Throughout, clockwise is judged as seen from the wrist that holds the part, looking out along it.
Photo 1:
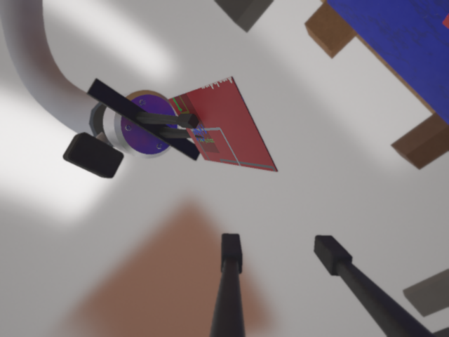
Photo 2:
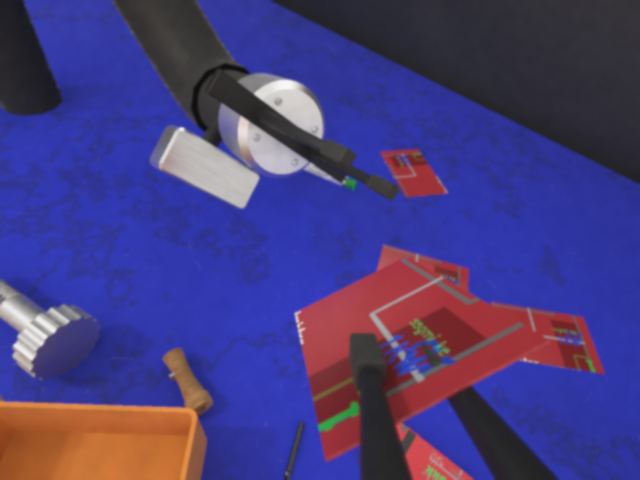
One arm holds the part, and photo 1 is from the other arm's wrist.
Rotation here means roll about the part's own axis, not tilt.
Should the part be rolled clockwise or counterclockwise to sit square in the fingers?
Clockwise

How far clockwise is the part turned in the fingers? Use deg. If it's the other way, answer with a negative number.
-27
